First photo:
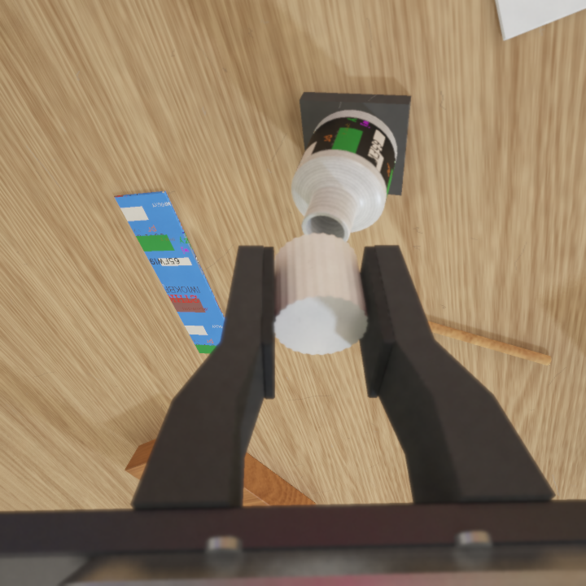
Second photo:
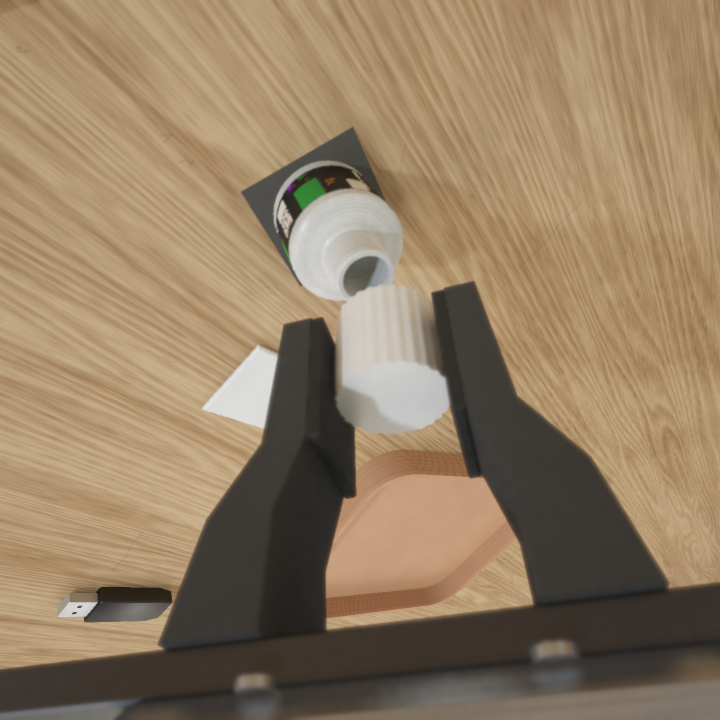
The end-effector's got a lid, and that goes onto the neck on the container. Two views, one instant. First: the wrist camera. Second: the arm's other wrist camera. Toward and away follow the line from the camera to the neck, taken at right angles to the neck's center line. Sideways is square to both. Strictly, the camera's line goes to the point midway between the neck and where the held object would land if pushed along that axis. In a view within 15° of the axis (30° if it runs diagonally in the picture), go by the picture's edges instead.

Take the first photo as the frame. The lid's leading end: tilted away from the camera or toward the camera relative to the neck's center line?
Away
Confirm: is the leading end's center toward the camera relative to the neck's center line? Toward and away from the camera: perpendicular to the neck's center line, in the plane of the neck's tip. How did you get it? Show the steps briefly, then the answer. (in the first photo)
The first photo: leading end at [315, 265], neck at [325, 230]
The second photo: leading end at [387, 324], neck at [366, 278]
Let g be the gap along the axis, d the offset away from the first photo's camera, and s the offset to the right in the first photo
s ≈ 0.6 mm
In the first photo it looks 9.0 mm out along the axis: 0.71 g + 0.7 d = 9.0
In the second photo it looks 10.1 mm out along the axis: 0.56 g - 0.77 d - 0.3 s = 10.1
Solving: g = 15.0 mm, d = -2.4 mm
Final answer: Yes
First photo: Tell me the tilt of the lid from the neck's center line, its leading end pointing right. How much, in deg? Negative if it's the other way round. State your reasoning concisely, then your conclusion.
Leading end at [315, 265]
20 mm back along its center line: [320, 327]
If it were straight, that would be at [293, 328]
The difference has a component of 24.9 px right
At about 4.42 px/mm, that's 24.9 / 4.42 = 5.6 mm
Its back end leans asin(5.6 / 20) = 16° that way, so its leading end points left
Final answer: -16
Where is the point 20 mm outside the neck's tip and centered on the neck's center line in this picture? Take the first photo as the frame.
[306, 285]
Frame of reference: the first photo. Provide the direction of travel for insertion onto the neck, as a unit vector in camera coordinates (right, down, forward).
[0.28, -0.76, 0.59]
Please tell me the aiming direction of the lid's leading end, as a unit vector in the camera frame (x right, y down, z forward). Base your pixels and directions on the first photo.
[-0.03, -0.73, 0.68]
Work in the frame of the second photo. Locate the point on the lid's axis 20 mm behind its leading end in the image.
[393, 400]
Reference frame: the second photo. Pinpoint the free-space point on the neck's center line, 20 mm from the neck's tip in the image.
[397, 326]
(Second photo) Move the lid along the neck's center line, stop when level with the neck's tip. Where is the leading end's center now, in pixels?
[365, 288]
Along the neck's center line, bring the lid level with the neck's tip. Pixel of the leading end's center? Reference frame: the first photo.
[329, 225]
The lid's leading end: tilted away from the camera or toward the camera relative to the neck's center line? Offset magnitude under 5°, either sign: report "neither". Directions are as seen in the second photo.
neither
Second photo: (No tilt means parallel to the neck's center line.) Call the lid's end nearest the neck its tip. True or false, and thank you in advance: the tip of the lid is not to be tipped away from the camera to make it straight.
False
